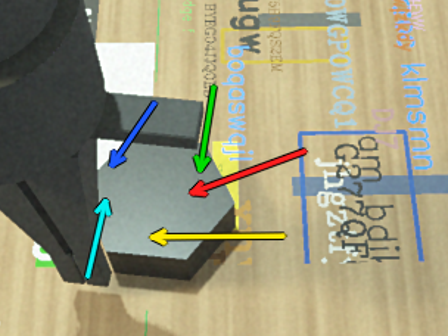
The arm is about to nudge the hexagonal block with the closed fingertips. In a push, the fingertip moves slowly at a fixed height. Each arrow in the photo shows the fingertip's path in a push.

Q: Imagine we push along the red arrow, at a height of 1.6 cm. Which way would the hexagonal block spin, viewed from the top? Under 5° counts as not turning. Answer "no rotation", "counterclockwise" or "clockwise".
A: no rotation
